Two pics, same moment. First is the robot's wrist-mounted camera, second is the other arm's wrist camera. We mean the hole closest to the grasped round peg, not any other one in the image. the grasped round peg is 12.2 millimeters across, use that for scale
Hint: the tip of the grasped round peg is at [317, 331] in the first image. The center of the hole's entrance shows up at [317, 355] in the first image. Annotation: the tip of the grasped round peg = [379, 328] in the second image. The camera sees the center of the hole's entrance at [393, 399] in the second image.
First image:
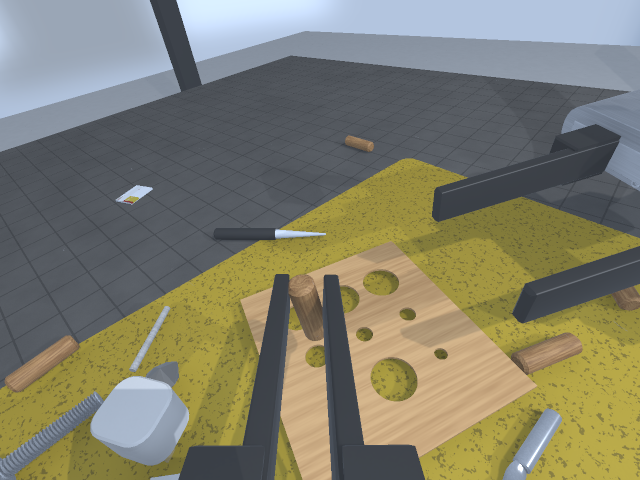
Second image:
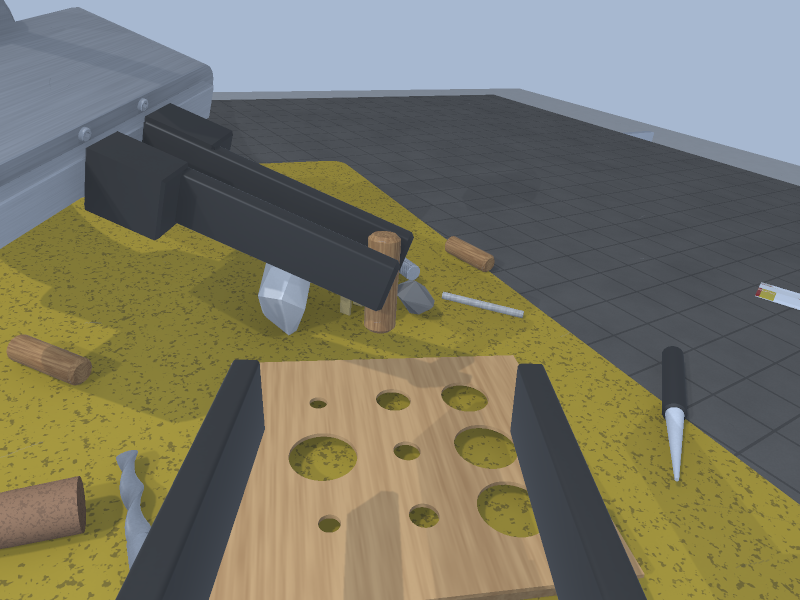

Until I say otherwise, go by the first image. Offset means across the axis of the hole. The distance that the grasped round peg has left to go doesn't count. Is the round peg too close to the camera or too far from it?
Too close
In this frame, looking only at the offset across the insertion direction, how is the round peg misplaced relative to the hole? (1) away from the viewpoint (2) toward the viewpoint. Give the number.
2
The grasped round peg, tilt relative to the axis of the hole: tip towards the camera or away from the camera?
Away
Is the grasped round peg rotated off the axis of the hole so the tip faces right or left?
Right
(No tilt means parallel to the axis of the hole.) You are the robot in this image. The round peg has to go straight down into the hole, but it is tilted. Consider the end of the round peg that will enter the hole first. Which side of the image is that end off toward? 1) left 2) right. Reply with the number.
2
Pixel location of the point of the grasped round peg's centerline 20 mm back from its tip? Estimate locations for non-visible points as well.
[308, 308]
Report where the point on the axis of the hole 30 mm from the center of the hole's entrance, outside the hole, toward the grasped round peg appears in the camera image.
[311, 325]
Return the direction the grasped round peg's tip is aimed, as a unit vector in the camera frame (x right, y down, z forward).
[0.19, 0.72, 0.67]
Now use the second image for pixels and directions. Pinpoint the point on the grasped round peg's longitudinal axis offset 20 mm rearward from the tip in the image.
[382, 280]
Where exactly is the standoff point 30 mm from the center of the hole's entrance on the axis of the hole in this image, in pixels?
[399, 339]
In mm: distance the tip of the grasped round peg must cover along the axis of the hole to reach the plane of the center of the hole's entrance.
35 mm
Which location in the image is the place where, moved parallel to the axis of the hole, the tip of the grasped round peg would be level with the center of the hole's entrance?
[373, 400]
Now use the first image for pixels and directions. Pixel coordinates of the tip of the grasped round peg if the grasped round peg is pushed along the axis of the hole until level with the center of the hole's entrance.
[323, 367]
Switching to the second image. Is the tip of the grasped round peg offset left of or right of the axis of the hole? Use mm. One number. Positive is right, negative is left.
-8
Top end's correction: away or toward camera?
toward
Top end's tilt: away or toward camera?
away
